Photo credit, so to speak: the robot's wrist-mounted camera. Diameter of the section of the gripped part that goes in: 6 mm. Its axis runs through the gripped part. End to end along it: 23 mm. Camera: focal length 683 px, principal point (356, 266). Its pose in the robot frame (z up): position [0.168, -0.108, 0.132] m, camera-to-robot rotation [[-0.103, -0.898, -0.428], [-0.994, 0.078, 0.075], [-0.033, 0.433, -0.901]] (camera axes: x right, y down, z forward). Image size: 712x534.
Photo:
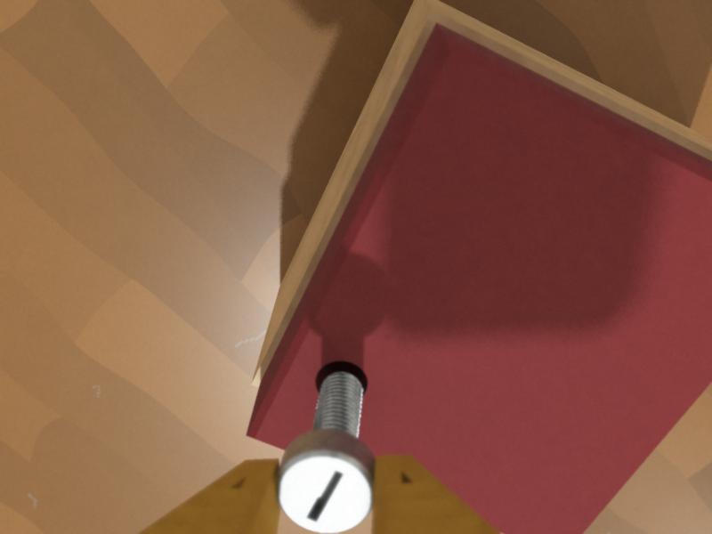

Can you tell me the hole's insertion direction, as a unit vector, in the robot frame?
[0.00, 0.00, -1.00]
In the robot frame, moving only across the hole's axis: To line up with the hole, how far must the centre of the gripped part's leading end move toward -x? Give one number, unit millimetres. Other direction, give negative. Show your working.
Move to the right ≈ -0.1 mm, along [-0.18, -0.98, 0.00]
Move further from the camera ≈ -0.8 mm, along [-0.98, 0.18, 0.00]
x: -0.1 × -0.18 + -0.8 × -0.98 = 0.8 mm
So: -0.8
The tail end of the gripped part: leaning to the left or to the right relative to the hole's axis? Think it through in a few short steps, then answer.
Leading end at (341, 389)
20 mm back along its center line: (327, 480)
If it were straight, that would be at (333, 491)
The difference has a component of 6.6 px to the left
At about 8.63 px/mm, that's 6.6 / 8.63 = 0.8 mm
Its tail end leans asin(0.8 / 20) = 2° that way, so its leading end points to the right
So: Left
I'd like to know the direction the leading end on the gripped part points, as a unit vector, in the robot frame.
[-0.08, -0.02, -1.00]
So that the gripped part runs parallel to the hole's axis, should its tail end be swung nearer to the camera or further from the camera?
Further
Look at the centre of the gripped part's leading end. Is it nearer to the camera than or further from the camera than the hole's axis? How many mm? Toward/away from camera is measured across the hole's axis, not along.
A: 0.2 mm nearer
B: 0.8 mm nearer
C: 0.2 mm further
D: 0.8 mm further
D
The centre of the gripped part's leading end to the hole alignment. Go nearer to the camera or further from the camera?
Nearer
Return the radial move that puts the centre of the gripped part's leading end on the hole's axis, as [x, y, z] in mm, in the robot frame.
[0.8, 0.0, 0.0]
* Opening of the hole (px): (341, 383)
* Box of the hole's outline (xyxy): [315, 360, 367, 404]
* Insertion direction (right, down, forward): [0.03, -0.43, 0.90]
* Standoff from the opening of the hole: 0.4 mm
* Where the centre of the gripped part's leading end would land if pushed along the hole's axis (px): (342, 387)
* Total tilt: 5 degrees
